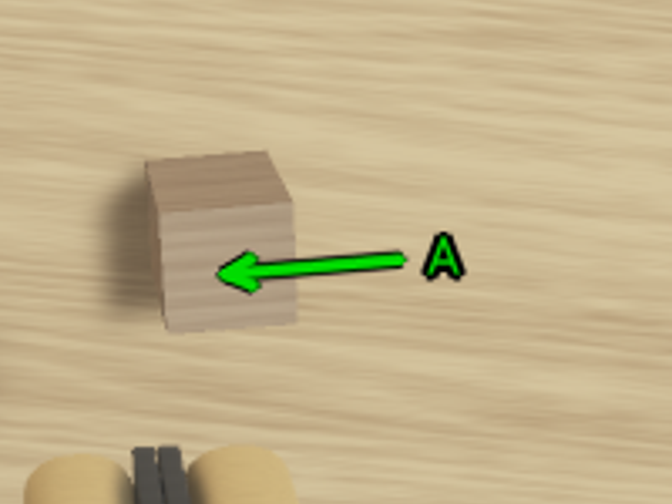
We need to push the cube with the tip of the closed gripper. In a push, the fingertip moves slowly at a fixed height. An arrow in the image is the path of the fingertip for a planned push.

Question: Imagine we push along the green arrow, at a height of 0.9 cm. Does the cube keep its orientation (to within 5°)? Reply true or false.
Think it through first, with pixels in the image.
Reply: The push goes from [399, 259] to [225, 274].
In the image, it goes mostly left.
The center of mass is at [218, 238].
The push's line passes below the center of mass.
Pushing left, below the center of mass, turns it clockwise.
Answer: false
